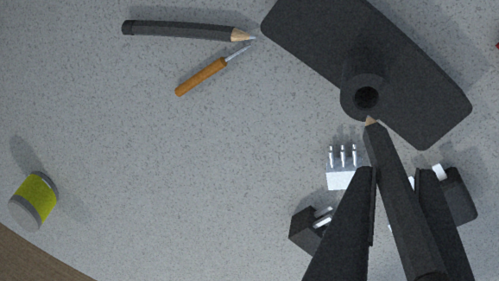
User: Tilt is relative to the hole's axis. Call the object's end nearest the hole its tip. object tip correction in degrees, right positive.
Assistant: 8

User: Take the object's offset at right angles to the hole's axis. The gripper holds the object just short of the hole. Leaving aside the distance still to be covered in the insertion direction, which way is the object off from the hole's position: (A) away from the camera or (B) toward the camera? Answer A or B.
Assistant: A
